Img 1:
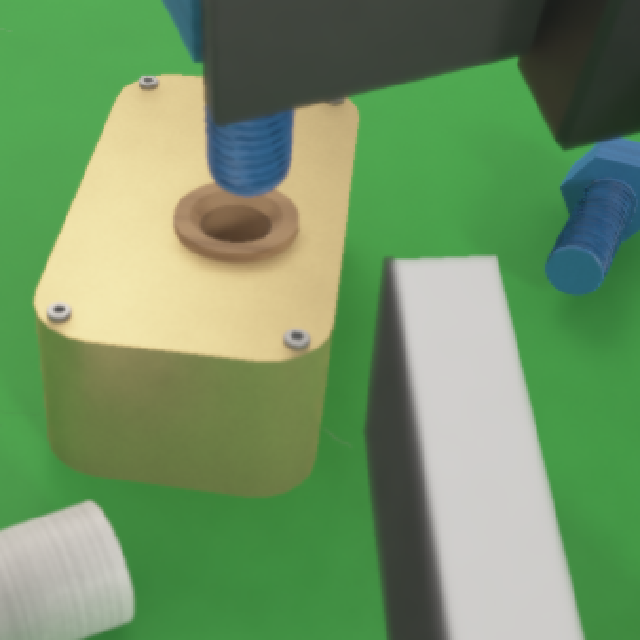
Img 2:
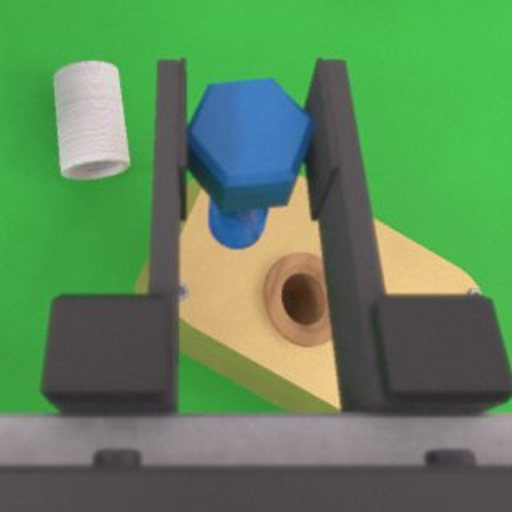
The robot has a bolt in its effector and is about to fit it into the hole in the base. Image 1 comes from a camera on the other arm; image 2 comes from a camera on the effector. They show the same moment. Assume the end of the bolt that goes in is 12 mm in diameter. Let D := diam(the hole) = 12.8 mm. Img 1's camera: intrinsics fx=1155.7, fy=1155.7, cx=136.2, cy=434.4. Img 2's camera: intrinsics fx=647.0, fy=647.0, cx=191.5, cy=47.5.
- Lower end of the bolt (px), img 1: (248, 164)
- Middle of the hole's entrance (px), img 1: (236, 215)
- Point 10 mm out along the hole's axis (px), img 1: (238, 166)
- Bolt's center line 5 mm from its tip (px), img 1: (249, 140)
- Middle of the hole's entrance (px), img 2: (307, 297)
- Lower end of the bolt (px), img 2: (236, 223)
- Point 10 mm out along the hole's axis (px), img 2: (326, 291)
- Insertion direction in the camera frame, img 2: [-0.32, 0.46, 0.83]
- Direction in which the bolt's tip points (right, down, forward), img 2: [0.00, 0.60, 0.80]
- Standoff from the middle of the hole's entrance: 31.0 mm
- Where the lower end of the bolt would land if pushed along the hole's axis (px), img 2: (189, 252)
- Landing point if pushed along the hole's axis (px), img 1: (238, 334)

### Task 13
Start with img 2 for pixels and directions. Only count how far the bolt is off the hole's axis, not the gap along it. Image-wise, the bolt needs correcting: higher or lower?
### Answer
Lower

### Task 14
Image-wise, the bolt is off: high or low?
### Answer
High

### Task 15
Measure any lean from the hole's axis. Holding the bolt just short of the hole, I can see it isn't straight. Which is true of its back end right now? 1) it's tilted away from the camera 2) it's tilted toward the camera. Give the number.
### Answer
2

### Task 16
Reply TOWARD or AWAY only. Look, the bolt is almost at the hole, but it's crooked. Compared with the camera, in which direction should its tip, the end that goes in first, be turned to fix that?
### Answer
TOWARD

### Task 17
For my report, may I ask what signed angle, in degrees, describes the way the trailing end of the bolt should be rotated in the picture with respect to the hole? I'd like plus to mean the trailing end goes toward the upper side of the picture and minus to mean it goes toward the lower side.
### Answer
-14°

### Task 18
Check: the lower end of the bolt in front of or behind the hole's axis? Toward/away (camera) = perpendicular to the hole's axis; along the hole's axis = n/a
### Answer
In front
